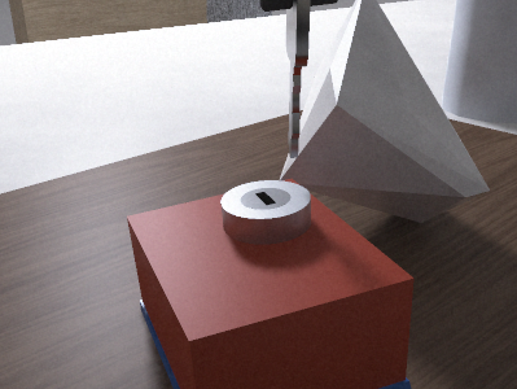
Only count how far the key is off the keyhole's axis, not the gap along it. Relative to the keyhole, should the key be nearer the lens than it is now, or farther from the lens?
Nearer
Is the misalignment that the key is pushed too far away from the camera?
Yes
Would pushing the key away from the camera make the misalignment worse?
Yes
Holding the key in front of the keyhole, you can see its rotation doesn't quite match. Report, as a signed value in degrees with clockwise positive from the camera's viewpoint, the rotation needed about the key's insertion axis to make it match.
-17.4 degrees
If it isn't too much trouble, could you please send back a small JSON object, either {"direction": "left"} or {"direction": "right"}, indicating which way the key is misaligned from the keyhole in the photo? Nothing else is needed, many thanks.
{"direction": "right"}
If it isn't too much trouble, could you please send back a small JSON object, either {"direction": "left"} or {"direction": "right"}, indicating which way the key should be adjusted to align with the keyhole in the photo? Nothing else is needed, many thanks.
{"direction": "left"}
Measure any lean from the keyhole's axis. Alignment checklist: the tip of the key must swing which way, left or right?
right
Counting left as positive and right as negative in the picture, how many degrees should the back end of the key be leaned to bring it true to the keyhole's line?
3.0°
